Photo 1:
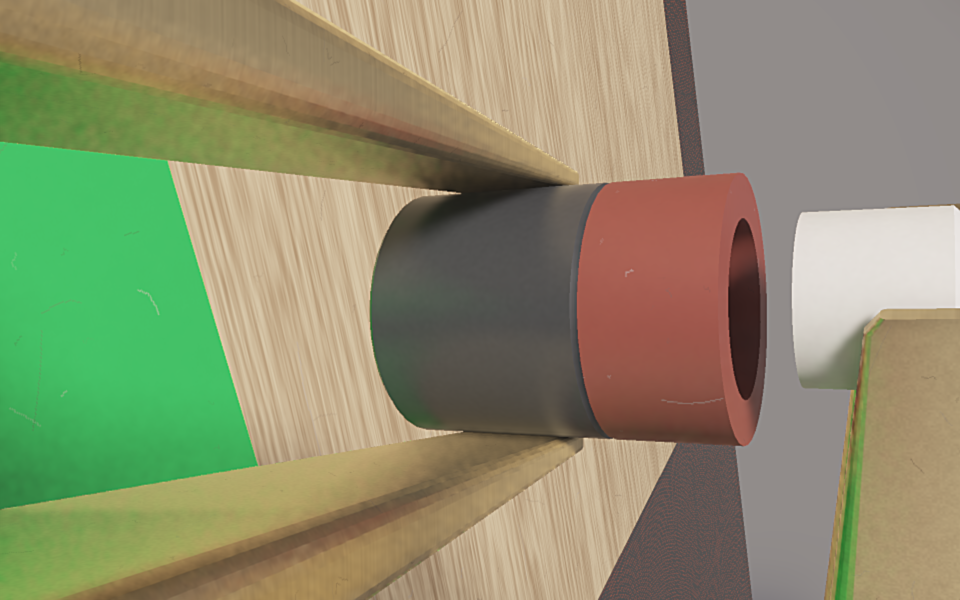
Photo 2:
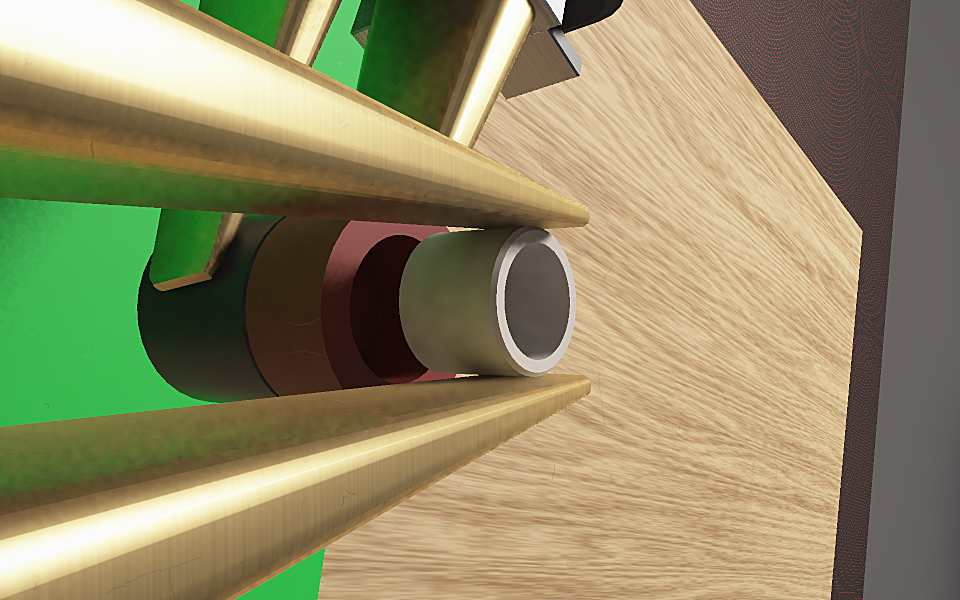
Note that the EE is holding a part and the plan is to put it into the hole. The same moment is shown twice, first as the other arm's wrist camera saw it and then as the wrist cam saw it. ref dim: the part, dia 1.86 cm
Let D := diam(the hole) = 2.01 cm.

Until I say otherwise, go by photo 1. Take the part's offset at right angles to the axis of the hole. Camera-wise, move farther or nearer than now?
Farther
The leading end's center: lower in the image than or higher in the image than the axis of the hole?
higher
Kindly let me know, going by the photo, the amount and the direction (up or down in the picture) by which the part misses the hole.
Up, 0.9 mm
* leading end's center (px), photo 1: (804, 300)
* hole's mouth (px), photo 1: (745, 309)
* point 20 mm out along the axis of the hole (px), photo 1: (949, 306)
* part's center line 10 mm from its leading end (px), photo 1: (908, 299)
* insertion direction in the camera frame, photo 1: [-0.90, 0.02, 0.44]
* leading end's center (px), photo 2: (446, 302)
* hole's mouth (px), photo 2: (402, 309)
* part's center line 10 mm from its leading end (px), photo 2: (508, 301)
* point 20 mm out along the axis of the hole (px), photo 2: (525, 309)
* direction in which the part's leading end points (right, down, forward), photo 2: [-0.79, 0.02, 0.61]
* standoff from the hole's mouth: 6.3 mm
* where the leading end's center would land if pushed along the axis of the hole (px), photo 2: (410, 302)
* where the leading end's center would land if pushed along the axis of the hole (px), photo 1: (743, 301)
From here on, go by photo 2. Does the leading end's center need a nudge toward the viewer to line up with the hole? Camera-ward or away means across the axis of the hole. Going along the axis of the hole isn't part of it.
yes
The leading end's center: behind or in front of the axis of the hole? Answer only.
behind
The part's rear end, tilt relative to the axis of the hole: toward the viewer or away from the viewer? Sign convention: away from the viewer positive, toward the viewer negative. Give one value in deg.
0
